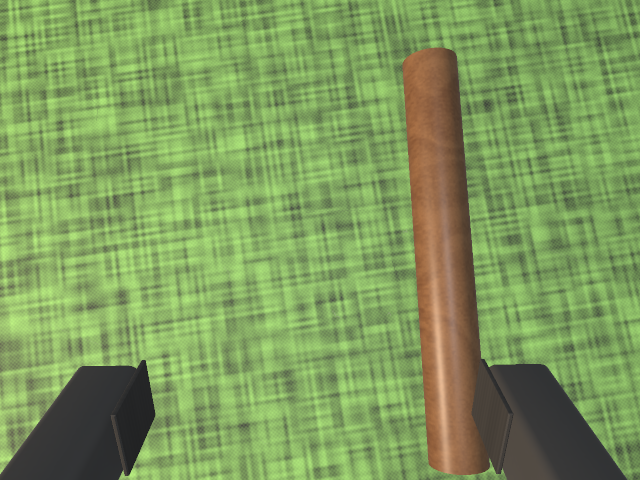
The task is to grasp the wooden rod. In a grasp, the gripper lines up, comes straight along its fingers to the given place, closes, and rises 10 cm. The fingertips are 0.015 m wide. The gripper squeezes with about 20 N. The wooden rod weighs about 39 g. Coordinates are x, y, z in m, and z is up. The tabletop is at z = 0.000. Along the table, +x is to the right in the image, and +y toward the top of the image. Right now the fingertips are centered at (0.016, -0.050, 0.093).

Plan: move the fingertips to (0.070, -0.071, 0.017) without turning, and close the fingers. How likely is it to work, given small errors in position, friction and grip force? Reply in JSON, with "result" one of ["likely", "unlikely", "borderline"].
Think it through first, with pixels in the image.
Open fingertips: (366, 406) and (555, 405)
Their height above the table: 0.017 m
Way in: clear.
The fingers overlap it by 0.010 m from their tips.
Width at the pads: 0.021 m
Once gripped, the pads press on it about 15° from head-on.
Weight: about 39 g
Center of mass: (443, 252)
The pads can hold that.
Answer: {"result": "likely"}
